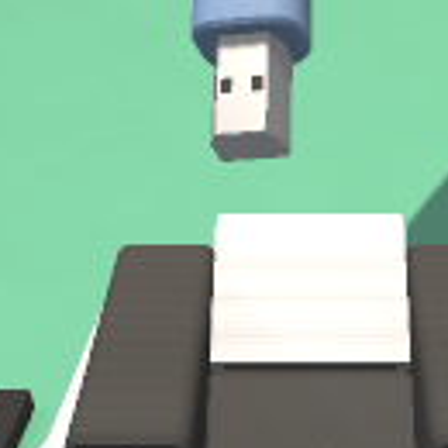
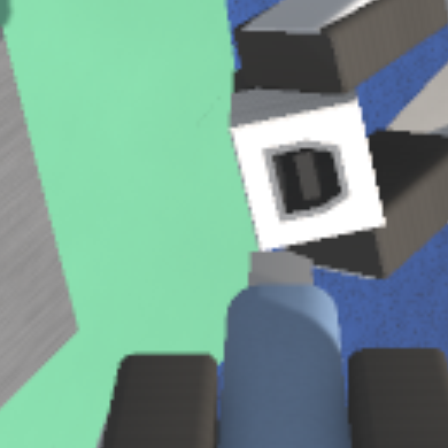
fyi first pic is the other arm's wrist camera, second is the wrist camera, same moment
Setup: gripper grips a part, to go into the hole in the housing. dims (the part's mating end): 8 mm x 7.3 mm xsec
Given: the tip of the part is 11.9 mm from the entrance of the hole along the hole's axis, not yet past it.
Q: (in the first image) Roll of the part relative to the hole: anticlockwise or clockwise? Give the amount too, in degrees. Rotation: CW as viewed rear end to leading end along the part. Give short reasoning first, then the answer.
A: Across its leading end, its midline runs from (212, 150) to (284, 144)
Matched to the hole, that would run from (211, 147) to (285, 147)
So it's rolled about 11° clockwise
Answer: 11° clockwise
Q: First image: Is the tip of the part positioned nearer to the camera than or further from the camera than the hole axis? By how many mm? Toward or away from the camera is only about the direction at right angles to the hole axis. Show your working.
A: The first image: leading end at (248, 147), hole at (310, 242)
The second image: leading end at (281, 280), hole at (307, 178)
Let g be the gap along the axis, d the offset away from the first image's camera, and s the offset to the right in the first image
s ≈ -6.6 mm
In the first image it looks 9.7 mm out along the axis: 0.95 g - 0.31 d - 0.01 s = 9.7
In the second image it looks -4.2 mm across the axis (right is positive): -0.99 d - 0.16 s = -4.2
Solving: g = 11.9 mm, d = 5.3 mm
Answer: 5.3 mm further
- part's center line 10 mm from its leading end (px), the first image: (250, 63)
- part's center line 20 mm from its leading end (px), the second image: (283, 377)
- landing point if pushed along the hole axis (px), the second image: (280, 234)
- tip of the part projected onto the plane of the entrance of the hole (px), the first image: (244, 259)
